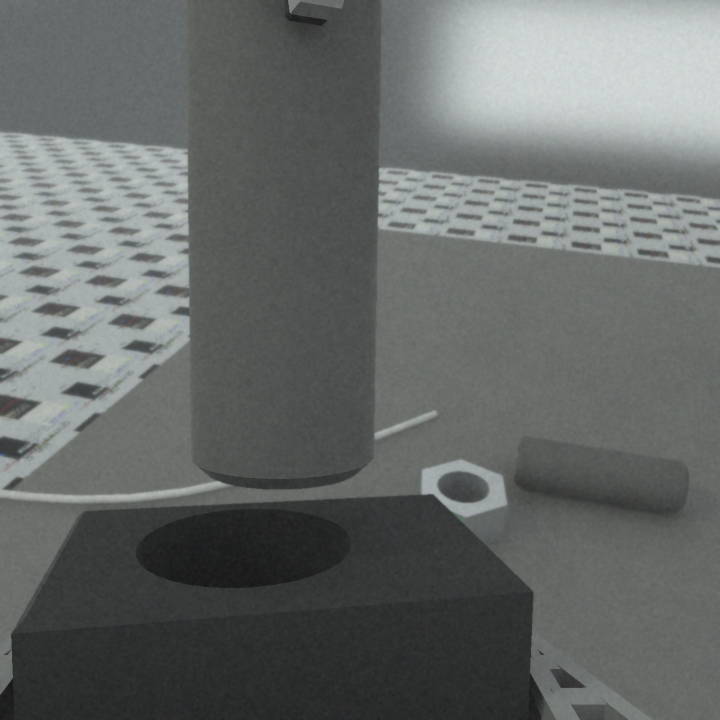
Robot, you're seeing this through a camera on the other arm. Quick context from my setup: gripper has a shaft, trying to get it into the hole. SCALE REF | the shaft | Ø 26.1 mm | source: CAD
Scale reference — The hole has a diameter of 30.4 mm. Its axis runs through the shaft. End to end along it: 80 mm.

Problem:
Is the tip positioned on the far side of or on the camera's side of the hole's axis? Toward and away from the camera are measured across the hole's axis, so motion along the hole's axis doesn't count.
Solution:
Far side
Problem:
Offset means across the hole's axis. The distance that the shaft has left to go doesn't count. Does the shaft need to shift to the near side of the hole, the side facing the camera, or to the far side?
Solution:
near
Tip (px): (283, 467)
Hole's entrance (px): (246, 542)
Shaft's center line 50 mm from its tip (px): (284, 110)
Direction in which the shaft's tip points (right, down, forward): [-0.02, 0.99, 0.11]
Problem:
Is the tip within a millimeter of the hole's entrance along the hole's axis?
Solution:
No
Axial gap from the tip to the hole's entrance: 11 mm
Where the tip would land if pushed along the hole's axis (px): (283, 537)
